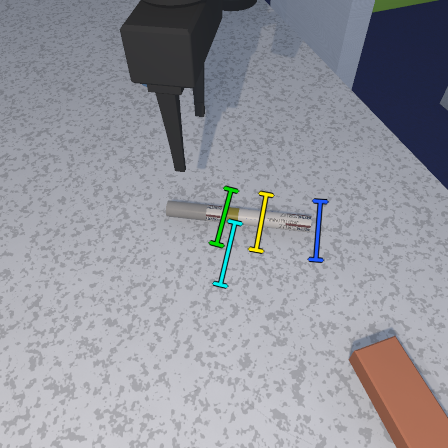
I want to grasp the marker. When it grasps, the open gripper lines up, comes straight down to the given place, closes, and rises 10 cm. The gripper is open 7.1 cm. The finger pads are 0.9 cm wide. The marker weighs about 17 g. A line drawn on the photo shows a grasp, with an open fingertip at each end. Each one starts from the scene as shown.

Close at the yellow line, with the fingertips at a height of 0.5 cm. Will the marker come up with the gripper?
Yes

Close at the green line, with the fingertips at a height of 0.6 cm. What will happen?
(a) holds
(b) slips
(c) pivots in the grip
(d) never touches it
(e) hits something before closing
a

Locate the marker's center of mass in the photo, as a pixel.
[237, 216]
